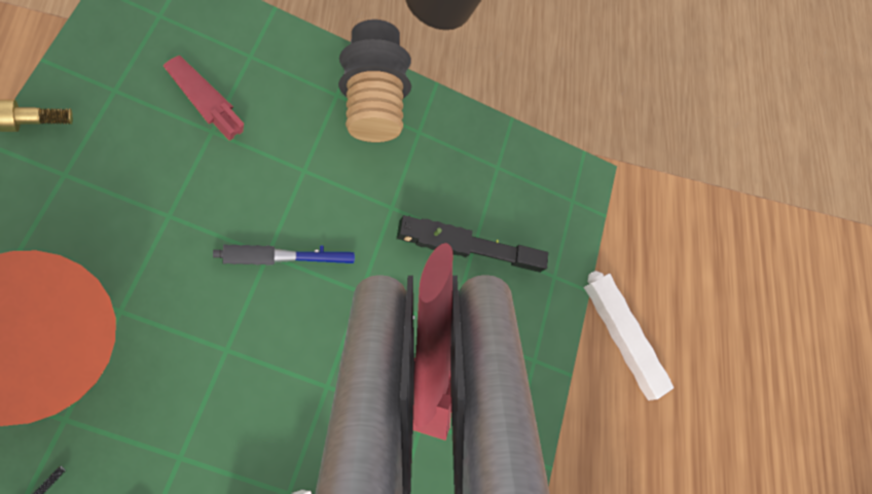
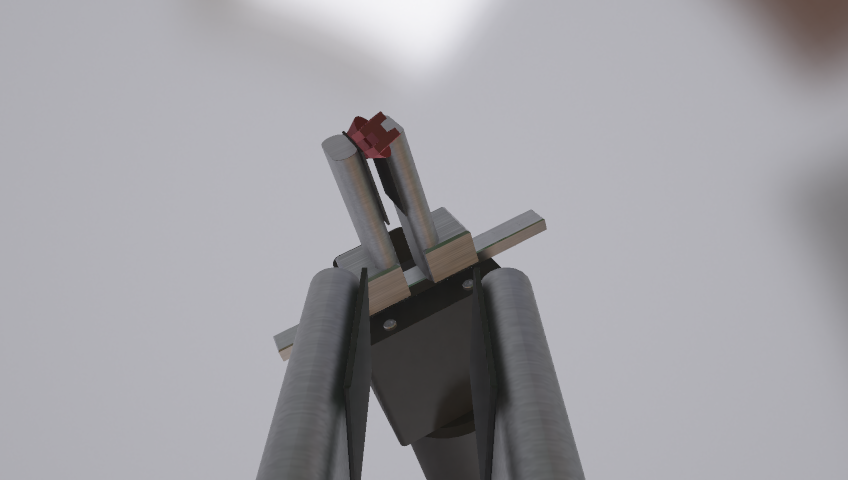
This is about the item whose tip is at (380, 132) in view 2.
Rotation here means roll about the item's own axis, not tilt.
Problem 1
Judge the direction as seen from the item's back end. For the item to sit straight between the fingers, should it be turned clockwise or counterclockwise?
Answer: counterclockwise
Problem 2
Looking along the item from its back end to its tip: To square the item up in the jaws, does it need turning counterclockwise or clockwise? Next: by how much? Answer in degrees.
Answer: counterclockwise, 18 degrees
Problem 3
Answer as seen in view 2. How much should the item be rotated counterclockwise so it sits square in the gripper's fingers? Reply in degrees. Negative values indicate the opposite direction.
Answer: -18
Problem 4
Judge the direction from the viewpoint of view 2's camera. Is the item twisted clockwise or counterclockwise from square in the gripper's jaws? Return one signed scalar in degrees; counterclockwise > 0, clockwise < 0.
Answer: 18
